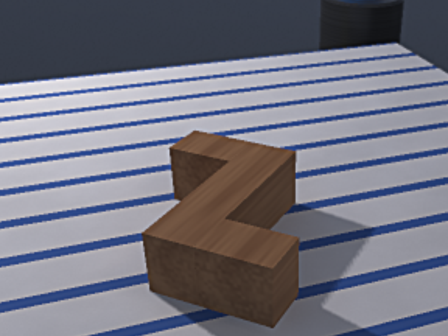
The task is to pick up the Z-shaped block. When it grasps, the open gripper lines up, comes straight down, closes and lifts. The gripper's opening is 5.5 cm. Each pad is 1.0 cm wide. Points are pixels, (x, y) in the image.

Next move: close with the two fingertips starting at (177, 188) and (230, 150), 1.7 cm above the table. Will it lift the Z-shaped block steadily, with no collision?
Yes.
